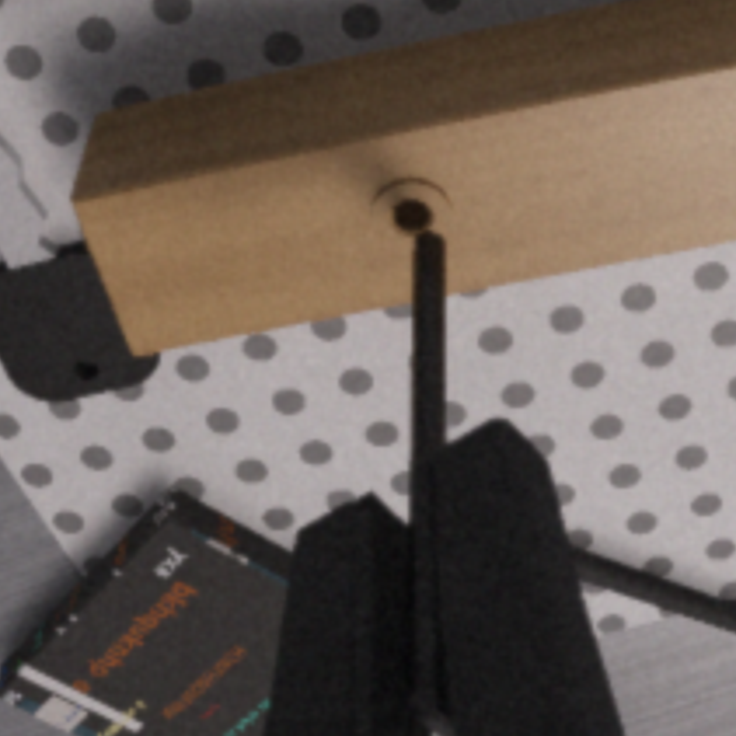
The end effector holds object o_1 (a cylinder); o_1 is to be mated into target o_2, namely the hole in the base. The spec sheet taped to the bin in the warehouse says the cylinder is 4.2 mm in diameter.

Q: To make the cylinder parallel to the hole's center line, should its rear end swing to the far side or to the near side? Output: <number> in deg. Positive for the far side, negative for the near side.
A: -5.4
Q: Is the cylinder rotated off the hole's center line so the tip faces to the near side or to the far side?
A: Near side
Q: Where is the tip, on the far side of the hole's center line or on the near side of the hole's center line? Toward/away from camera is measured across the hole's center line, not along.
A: Far side
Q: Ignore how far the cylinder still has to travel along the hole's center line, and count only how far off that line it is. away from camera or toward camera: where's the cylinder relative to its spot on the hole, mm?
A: away from camera, 1 mm
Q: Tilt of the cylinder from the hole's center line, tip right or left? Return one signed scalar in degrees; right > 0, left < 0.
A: 1.6
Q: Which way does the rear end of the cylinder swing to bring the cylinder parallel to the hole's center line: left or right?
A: Right
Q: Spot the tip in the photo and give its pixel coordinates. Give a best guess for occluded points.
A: [429, 240]
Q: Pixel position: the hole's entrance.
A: [411, 218]
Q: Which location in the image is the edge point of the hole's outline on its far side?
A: [412, 233]
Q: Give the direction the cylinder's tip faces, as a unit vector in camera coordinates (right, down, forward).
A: [0.02, -0.67, 0.74]
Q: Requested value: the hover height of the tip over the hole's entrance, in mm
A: 4
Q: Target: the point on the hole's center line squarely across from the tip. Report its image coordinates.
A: [411, 233]
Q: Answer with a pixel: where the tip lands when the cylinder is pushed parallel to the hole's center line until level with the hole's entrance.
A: [428, 225]
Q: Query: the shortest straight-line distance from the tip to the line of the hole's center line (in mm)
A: 2
